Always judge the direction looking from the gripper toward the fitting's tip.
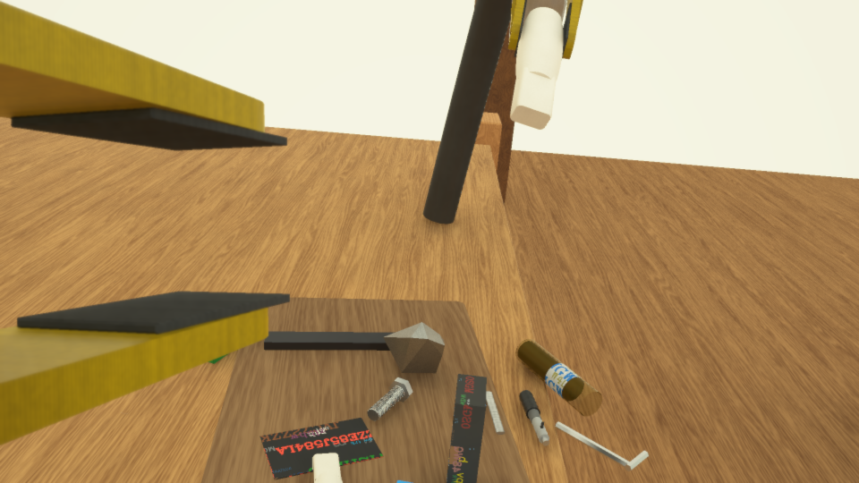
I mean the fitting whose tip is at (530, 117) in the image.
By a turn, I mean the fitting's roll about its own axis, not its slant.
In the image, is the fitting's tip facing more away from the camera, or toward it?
Toward
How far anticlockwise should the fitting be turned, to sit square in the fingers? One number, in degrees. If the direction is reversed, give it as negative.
-12
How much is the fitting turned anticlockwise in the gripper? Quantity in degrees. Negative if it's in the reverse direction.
12
